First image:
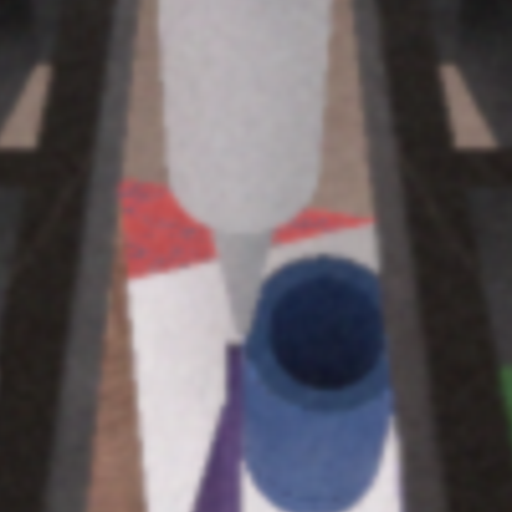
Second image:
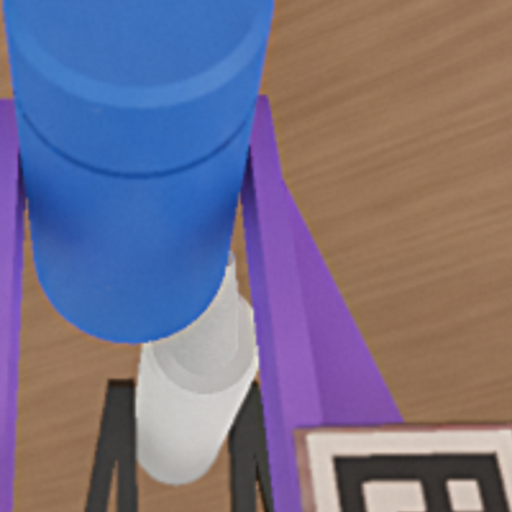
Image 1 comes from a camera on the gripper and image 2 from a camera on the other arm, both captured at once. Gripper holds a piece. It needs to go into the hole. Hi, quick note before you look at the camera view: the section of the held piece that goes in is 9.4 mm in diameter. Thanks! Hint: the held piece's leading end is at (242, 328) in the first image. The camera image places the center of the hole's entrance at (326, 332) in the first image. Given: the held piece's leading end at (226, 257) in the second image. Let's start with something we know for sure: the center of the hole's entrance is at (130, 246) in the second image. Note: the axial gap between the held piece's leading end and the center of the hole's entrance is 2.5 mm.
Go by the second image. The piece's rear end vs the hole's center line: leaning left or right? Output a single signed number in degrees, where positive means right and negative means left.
-1.2
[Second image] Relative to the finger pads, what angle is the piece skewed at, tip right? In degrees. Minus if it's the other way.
0.3
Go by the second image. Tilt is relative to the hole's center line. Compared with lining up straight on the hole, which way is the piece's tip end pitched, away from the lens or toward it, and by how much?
Toward the lens, 6.0°
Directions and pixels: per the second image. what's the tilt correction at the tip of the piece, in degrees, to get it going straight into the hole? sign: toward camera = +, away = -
-6.0°
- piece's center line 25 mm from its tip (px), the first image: (242, 226)
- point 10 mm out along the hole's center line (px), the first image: (329, 303)
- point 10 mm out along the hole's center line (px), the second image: (129, 282)
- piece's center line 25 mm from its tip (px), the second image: (209, 316)
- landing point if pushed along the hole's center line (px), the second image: (228, 248)
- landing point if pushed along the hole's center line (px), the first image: (242, 335)
